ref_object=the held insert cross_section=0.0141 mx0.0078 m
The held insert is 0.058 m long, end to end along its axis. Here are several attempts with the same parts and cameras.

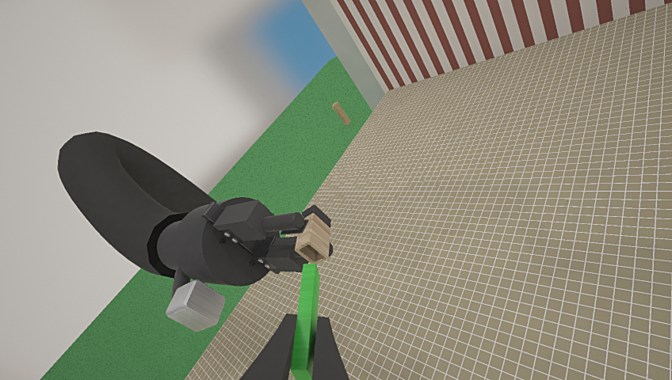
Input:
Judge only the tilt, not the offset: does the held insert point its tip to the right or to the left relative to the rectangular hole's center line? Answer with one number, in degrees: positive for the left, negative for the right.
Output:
1

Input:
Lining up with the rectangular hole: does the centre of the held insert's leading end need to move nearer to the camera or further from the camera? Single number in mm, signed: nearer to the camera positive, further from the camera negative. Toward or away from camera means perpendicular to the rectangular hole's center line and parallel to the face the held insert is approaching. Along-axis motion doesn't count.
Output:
1.3

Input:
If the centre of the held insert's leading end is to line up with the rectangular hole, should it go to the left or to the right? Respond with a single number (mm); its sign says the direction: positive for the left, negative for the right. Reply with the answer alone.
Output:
1.4

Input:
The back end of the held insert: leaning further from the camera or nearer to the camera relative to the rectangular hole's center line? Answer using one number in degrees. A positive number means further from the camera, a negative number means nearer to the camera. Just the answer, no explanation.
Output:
4

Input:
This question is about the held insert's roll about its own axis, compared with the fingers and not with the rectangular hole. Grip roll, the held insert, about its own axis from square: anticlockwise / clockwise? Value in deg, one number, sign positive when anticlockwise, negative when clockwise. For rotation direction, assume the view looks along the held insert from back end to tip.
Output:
14

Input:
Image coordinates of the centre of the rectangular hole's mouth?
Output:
(311, 253)

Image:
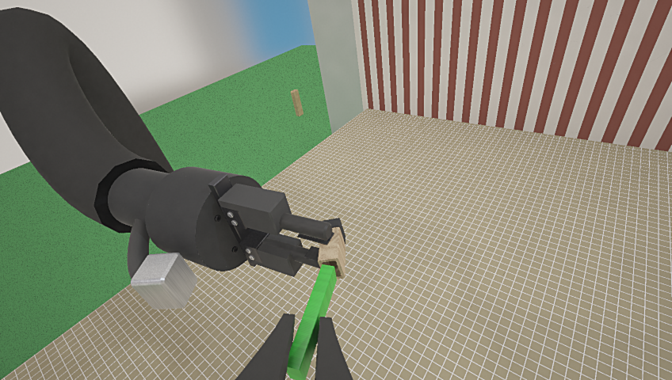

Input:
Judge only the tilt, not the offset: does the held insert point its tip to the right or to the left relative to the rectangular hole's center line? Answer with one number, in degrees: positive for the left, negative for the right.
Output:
-13

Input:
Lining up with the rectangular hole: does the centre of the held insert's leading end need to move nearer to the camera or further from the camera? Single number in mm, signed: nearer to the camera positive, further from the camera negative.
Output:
-1.4

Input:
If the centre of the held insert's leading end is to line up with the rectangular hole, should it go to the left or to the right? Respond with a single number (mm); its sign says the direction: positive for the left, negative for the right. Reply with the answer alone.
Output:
-1.3

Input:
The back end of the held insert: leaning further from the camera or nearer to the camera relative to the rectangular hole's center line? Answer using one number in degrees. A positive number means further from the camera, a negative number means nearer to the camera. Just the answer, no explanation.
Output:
5

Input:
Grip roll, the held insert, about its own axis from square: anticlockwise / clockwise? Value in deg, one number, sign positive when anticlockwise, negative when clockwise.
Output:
12

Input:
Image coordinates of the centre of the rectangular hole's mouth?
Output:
(331, 269)

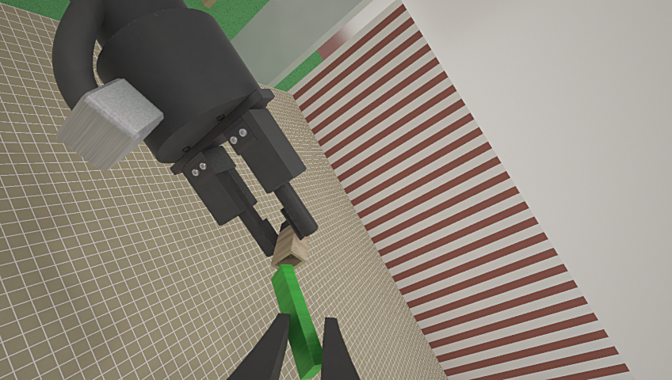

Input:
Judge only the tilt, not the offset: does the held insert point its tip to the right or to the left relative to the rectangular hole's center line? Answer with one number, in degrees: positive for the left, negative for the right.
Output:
25

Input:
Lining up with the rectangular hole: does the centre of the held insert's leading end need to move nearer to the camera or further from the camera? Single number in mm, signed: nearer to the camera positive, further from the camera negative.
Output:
4.3

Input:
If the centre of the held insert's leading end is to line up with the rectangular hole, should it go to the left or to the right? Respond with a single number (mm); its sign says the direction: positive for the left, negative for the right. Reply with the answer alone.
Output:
-2.8

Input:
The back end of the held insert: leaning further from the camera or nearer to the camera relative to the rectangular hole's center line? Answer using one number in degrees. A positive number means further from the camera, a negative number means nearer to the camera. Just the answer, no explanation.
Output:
1

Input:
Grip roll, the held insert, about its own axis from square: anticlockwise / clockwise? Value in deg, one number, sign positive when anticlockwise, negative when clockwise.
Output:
-28

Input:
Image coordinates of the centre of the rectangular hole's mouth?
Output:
(288, 263)

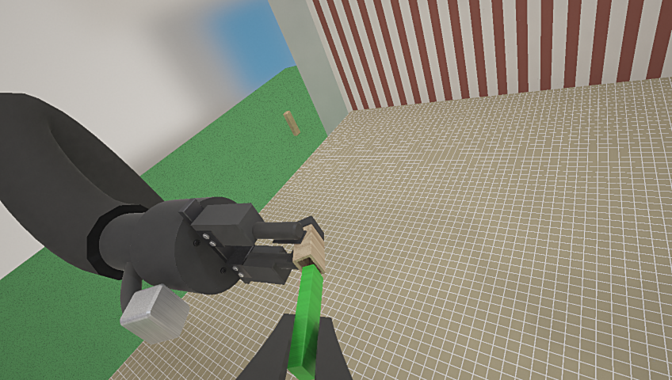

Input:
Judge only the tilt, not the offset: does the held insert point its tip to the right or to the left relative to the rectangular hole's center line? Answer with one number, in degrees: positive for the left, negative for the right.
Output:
-5

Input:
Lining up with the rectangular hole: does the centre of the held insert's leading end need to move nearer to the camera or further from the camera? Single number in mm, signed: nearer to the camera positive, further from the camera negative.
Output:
3.7

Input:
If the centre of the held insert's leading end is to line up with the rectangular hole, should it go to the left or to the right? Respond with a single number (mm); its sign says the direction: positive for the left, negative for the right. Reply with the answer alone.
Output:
2.4

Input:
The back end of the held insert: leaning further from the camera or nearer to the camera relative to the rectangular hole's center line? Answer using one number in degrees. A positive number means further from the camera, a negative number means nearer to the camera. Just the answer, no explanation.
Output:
2

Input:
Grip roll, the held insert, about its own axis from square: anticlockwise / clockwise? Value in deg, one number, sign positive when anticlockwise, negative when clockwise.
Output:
29

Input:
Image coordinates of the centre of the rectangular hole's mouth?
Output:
(309, 267)

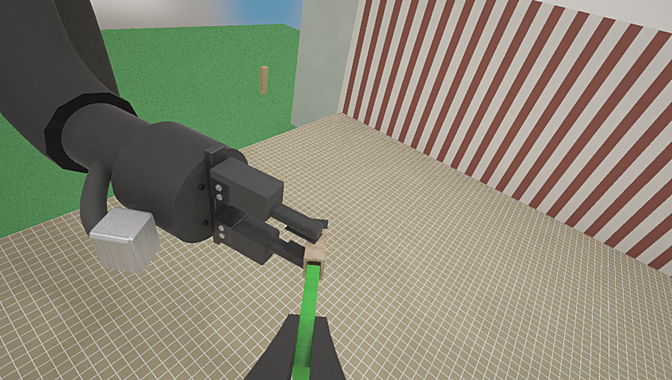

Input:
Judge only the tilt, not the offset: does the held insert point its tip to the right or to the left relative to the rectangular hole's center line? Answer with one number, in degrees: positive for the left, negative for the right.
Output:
0

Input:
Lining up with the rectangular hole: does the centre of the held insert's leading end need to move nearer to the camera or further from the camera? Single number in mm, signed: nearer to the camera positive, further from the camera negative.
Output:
0.0

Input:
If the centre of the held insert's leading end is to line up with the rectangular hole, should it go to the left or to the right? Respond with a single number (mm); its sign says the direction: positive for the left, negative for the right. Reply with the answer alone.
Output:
0.0

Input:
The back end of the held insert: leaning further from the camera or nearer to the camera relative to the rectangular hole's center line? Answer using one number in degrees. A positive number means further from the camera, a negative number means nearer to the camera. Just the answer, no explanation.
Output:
0

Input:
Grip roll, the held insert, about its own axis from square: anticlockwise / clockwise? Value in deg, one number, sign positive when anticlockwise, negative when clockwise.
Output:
0

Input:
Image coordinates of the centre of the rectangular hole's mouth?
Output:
(313, 269)
